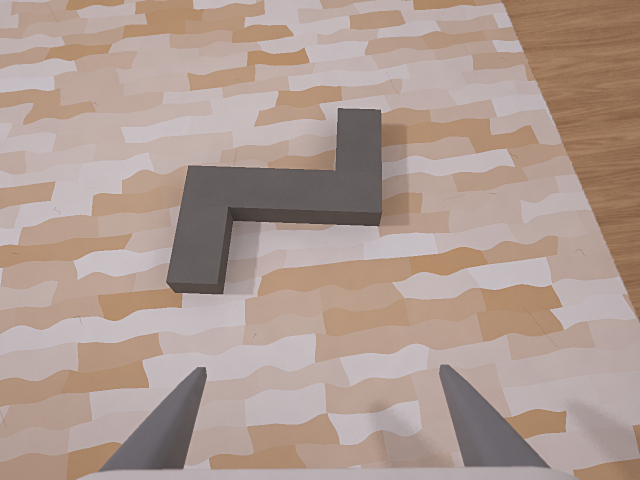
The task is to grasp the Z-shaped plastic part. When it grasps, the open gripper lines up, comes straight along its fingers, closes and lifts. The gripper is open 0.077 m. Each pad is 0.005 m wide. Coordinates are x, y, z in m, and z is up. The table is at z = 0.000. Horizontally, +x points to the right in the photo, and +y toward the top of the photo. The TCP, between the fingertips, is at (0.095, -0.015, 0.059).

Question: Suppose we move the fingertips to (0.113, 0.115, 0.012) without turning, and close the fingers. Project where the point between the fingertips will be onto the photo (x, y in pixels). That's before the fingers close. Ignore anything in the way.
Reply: (357, 137)

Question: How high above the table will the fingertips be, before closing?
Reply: 0.012 m

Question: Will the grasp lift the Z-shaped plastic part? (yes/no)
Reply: yes

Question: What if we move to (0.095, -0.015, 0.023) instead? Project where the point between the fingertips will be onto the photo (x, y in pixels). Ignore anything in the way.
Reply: (323, 387)

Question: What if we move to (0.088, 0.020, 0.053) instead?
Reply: (305, 278)

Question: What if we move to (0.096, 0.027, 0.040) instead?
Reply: (326, 272)

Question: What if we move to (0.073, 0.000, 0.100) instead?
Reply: (242, 284)

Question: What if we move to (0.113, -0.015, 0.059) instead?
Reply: (378, 370)

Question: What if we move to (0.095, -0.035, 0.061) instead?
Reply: (323, 434)
